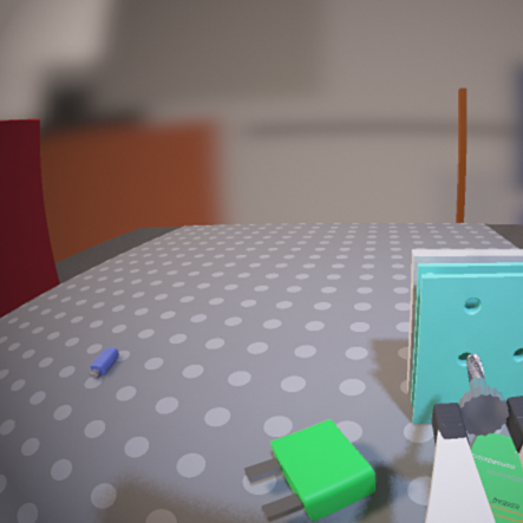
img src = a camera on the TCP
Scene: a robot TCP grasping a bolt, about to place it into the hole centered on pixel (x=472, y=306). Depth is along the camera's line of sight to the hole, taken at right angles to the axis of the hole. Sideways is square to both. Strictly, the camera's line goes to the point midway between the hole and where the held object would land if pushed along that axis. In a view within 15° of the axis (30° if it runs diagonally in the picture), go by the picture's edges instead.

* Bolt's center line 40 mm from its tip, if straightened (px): (502, 434)
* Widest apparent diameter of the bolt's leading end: 14 px
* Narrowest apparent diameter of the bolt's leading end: 13 px
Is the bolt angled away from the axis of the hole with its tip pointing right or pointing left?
Right
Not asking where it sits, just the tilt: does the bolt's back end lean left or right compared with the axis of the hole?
Left
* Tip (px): (473, 360)
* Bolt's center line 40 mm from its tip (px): (482, 411)
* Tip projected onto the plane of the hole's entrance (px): (463, 335)
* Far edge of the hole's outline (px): (475, 311)
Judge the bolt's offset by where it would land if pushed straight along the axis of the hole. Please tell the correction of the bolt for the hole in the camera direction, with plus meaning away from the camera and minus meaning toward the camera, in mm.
-11.7 mm
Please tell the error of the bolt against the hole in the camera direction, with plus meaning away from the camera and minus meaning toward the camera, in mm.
+11.7 mm
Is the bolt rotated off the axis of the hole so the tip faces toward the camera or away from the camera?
Away
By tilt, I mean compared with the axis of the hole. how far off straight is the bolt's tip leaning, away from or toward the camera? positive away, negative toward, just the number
+18°
